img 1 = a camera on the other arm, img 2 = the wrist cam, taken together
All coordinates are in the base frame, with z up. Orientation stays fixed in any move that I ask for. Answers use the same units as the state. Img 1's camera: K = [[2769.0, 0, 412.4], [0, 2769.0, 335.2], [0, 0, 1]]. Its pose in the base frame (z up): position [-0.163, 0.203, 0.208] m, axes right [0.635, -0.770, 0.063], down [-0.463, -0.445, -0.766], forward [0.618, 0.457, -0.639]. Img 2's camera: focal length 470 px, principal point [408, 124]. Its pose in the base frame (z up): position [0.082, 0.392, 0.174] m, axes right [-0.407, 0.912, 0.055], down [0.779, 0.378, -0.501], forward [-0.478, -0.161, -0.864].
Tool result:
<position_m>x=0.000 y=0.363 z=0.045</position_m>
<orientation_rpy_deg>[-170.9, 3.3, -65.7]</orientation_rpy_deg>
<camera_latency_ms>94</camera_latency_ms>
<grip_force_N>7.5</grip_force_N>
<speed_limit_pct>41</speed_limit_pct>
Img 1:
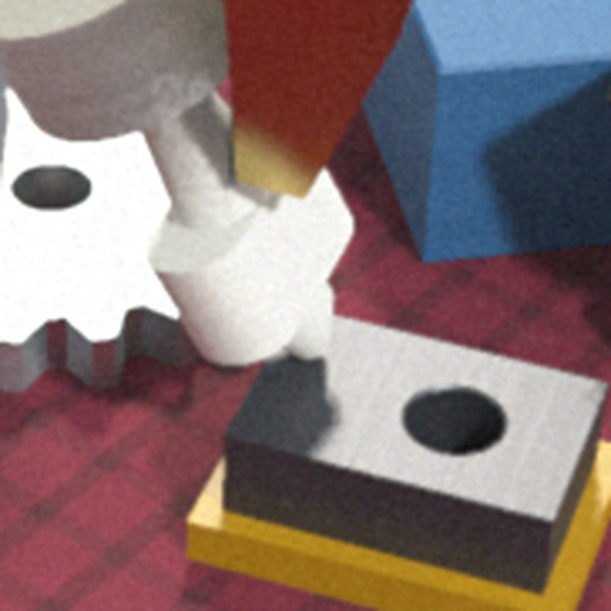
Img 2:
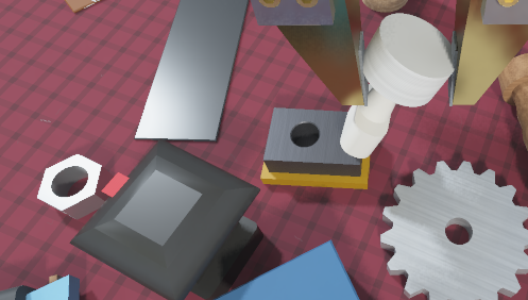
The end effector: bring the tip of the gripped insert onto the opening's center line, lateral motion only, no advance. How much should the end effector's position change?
x=0.002 y=-0.018 z=0.000

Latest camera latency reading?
94 ms

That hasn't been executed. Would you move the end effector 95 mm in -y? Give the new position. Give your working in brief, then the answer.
Now at x=0.000 y=0.363 z=0.045
Move by x=0.000 y=-0.095 z=0.000
x: 0.000 + 0.000 = 0.000
y: 0.363 - 0.095 = 0.268
z: 0.045 + 0.000 = 0.045
So: x=0.000 y=0.268 z=0.045
